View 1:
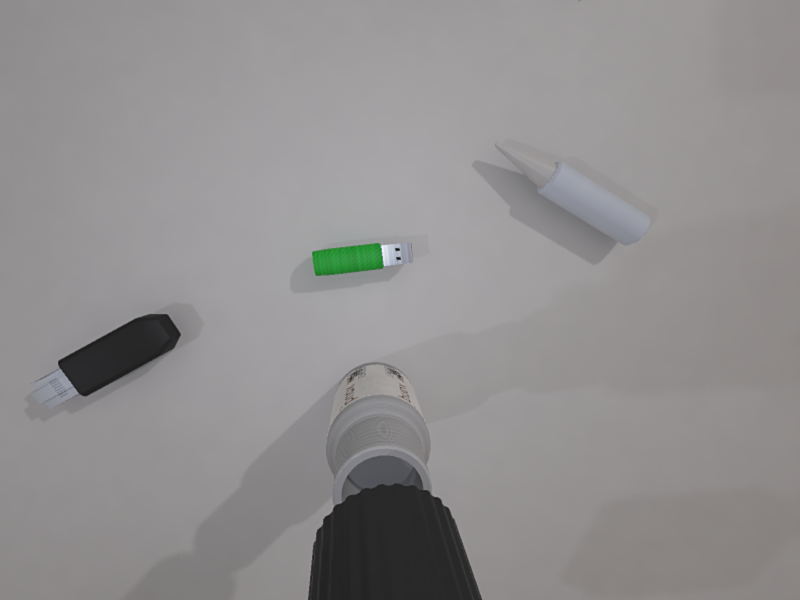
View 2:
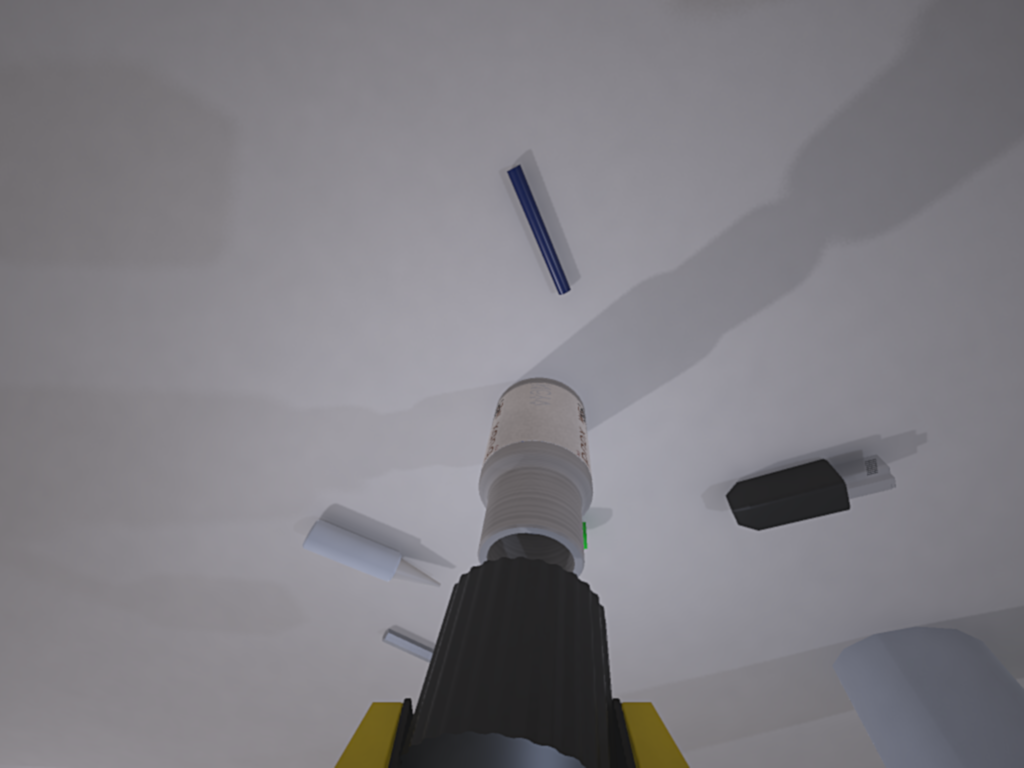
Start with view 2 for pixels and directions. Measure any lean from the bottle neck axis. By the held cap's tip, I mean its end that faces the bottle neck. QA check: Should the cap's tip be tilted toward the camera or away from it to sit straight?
The tip should be tilted 6° toward the camera.
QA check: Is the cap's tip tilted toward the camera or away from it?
The tip is tilted 6° away from the camera.
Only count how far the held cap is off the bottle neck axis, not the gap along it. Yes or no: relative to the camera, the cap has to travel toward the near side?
No
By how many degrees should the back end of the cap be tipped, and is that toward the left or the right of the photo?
2°, toward the right.
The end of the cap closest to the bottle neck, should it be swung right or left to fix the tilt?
It should be swung left.
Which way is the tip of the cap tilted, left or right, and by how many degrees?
Right, 2 degrees
